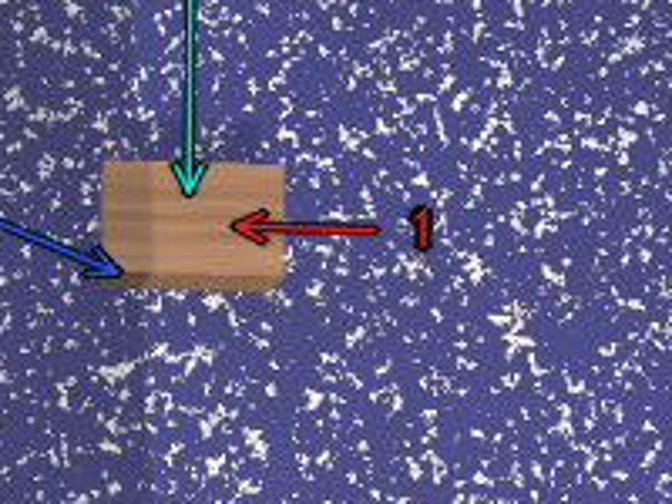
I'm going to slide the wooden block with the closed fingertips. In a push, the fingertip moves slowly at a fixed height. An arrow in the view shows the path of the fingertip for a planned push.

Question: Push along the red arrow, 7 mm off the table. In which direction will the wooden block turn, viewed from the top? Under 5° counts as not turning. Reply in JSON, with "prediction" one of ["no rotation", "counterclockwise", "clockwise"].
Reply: {"prediction": "no rotation"}
